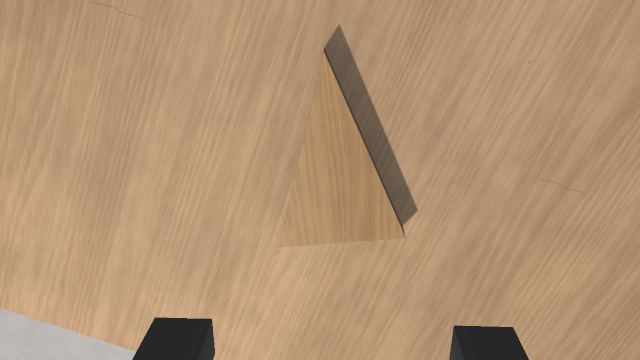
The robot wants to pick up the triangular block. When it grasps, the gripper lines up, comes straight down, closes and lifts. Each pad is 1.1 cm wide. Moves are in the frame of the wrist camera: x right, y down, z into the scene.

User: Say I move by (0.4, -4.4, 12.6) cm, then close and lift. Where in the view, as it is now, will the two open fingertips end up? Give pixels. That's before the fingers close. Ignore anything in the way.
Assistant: (275, 172) and (394, 175)

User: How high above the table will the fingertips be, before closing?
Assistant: 0.2 cm

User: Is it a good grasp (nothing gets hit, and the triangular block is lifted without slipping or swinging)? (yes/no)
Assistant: yes

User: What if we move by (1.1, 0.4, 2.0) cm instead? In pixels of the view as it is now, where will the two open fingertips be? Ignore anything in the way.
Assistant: (264, 326) and (469, 332)

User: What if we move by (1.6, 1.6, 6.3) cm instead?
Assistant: (289, 326) and (449, 330)

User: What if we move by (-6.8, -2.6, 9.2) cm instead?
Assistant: (105, 212) and (242, 214)

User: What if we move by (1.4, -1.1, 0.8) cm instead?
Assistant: (271, 286) and (494, 291)

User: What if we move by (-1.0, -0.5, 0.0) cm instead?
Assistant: (176, 317) and (412, 323)
